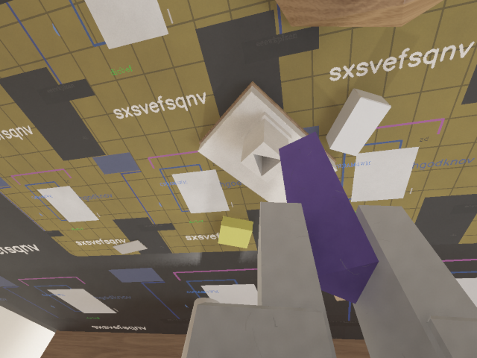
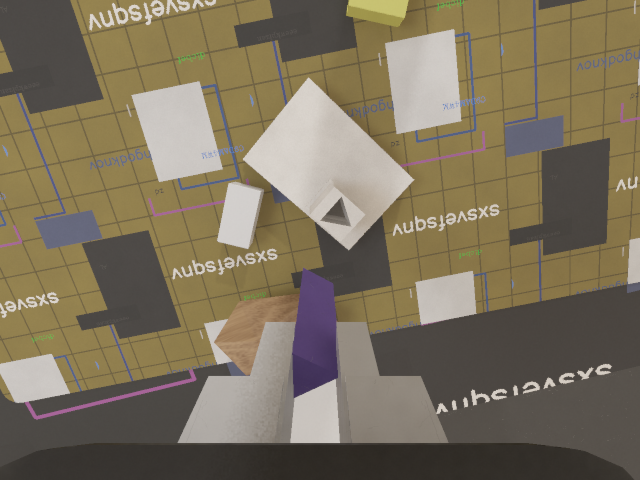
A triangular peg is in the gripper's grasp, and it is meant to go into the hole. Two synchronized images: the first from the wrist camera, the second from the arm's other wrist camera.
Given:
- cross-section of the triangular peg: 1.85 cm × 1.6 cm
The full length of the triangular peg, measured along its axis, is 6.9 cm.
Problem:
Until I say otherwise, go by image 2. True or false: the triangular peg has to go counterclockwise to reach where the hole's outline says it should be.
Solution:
False.
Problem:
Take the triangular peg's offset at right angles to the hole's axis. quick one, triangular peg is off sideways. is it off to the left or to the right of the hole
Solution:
to the left
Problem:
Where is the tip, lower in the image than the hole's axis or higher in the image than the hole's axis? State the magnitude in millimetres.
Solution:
lower, 32 mm
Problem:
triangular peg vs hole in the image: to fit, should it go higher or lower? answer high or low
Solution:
high
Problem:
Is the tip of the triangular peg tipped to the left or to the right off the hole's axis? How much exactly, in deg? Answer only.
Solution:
right, 2.2 degrees
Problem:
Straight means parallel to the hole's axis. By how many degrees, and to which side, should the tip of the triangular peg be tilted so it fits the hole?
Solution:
2.2° to the left
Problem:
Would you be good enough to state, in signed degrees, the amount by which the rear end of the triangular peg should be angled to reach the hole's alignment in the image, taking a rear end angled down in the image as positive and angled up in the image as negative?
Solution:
-4.5°
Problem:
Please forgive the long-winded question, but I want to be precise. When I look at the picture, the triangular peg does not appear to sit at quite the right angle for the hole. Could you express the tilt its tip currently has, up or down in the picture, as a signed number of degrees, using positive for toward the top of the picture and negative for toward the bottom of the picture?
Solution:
+4.5°
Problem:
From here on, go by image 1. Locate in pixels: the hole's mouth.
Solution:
(265, 163)
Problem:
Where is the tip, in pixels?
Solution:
(300, 149)
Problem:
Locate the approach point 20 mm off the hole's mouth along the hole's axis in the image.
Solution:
(265, 183)
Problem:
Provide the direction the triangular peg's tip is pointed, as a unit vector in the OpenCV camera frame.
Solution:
[0.07, -0.58, 0.81]
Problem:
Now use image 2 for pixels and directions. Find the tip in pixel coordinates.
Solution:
(313, 283)
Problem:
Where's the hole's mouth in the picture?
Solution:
(337, 214)
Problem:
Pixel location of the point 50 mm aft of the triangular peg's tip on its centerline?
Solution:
(310, 341)
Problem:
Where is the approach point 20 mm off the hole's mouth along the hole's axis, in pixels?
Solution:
(341, 220)
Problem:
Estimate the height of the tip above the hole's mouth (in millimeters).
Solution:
31 mm
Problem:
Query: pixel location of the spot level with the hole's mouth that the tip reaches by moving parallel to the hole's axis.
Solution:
(312, 265)
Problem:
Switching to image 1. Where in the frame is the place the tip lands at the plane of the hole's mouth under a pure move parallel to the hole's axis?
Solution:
(295, 120)
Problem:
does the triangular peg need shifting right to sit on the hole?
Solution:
no
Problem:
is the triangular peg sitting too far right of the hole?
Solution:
yes
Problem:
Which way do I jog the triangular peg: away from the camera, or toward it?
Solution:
away
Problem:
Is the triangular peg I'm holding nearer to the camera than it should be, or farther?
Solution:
It's nearer than it should be.
